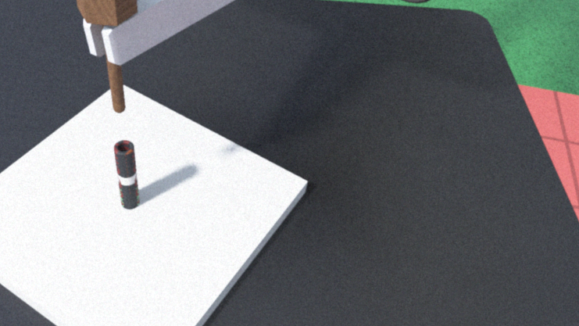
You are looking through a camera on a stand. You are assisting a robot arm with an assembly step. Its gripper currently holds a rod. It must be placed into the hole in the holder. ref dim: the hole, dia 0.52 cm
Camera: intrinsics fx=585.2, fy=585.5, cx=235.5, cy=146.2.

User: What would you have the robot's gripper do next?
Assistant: It's lined up and straight, so push it straight in.
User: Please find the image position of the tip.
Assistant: (119, 111)
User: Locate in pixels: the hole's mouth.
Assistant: (123, 146)
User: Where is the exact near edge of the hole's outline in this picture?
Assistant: (124, 151)
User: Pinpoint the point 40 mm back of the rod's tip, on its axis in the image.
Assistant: (109, 24)
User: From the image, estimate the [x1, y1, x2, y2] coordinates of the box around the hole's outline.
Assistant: [117, 142, 130, 151]
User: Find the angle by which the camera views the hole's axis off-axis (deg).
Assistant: 44°
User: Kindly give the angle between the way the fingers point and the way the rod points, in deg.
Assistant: 88°
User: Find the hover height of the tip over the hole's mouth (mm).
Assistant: 19.8 mm
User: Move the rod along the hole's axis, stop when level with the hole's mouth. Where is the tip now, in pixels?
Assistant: (123, 146)
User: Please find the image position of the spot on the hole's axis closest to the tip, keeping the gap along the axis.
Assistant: (119, 111)
